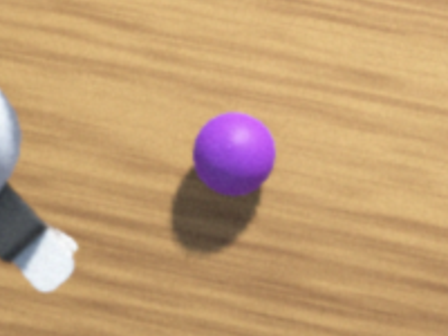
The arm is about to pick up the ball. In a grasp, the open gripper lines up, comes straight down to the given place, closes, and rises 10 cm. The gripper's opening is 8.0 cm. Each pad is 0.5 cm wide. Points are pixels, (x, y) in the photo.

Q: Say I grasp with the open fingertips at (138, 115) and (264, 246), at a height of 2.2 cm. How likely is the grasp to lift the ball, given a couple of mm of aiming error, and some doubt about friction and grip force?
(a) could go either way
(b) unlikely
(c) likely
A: b
